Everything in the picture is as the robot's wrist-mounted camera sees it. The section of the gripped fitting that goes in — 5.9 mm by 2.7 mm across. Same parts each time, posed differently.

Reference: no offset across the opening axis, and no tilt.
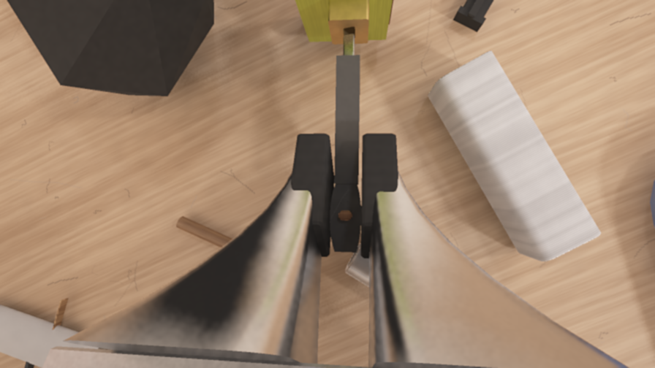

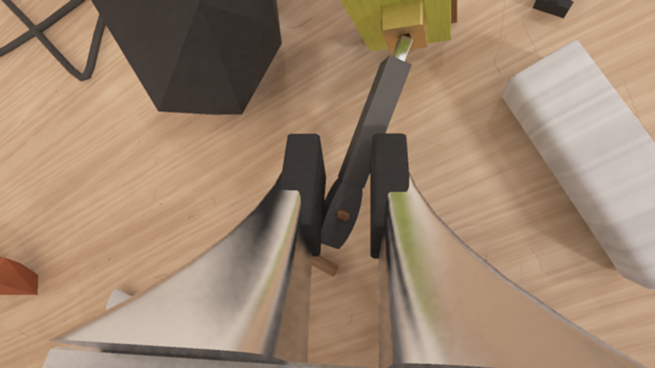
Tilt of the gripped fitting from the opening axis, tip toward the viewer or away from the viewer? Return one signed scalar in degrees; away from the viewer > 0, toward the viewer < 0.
-3.0
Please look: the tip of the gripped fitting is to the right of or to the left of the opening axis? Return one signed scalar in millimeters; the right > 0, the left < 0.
-0.1
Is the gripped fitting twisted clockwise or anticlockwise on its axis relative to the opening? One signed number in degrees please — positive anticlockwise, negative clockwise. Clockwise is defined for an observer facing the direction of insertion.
-27.7
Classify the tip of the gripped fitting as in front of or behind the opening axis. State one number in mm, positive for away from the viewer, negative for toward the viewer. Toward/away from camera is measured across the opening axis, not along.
-1.6

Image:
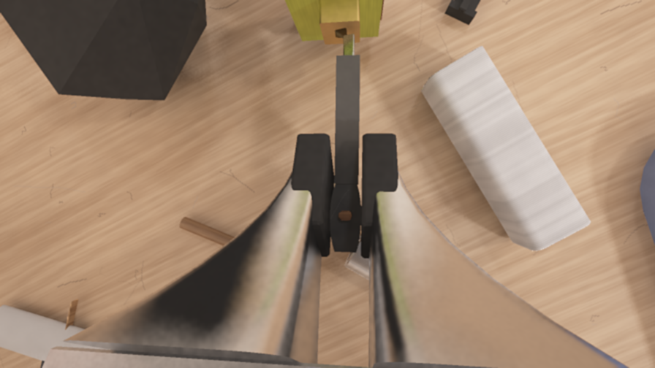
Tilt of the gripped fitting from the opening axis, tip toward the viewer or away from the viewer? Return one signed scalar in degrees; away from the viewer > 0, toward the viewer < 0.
+2.4
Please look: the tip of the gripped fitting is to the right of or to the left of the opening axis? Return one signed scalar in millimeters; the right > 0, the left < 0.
+2.0
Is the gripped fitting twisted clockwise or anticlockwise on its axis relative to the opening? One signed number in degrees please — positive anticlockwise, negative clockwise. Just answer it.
0.0
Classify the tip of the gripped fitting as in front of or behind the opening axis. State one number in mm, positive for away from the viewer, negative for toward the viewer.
-0.9
